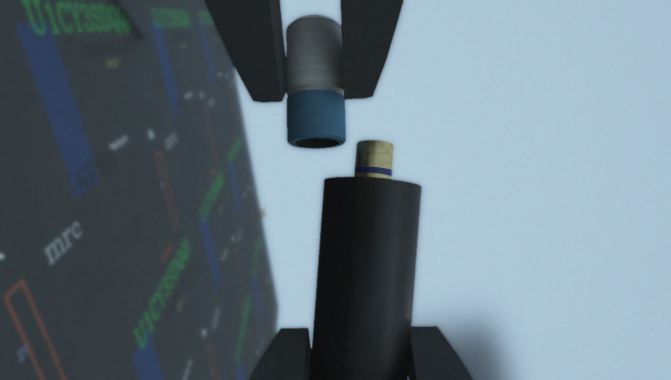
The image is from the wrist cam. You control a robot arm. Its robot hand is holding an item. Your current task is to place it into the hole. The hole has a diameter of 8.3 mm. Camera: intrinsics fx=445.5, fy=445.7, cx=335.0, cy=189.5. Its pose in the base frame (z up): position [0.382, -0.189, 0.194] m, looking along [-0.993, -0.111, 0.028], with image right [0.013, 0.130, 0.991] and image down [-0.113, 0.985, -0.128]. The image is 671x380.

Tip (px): (375, 143)
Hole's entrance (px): (316, 143)
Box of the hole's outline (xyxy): [295, 138, 337, 147]
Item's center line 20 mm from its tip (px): (367, 248)
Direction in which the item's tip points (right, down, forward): [0.08, -0.99, 0.11]
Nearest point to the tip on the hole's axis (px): (316, 145)
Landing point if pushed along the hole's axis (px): (375, 141)
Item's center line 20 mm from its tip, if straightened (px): (378, 248)

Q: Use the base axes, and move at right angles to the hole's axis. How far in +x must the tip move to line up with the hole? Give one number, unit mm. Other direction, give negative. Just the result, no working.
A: -1.0

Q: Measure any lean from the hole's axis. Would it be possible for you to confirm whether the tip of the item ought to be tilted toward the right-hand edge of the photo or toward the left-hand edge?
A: It ought to be tilted toward the left-hand edge.

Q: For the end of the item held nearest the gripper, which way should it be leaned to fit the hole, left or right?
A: right

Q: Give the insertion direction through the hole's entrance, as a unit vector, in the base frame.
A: [0.00, -0.99, 0.11]

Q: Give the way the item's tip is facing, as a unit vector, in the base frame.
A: [0.01, -0.98, 0.21]

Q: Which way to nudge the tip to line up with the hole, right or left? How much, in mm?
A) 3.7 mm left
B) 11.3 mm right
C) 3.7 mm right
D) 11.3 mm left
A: D

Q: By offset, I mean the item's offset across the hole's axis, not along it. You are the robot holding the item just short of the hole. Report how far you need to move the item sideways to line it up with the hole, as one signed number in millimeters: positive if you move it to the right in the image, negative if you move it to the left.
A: -11.3 mm

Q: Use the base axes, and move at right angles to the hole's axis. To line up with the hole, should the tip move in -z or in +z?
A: -z

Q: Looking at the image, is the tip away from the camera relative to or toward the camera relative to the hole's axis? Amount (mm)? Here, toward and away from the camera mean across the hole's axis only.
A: Toward, 0.5 mm
